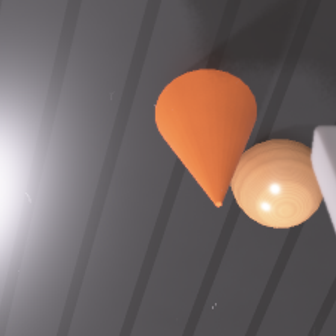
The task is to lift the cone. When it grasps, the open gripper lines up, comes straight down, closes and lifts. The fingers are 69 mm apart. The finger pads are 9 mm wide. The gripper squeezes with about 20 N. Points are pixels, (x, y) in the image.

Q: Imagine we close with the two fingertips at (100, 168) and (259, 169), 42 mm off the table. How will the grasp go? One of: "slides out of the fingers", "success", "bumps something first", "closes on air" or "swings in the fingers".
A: success
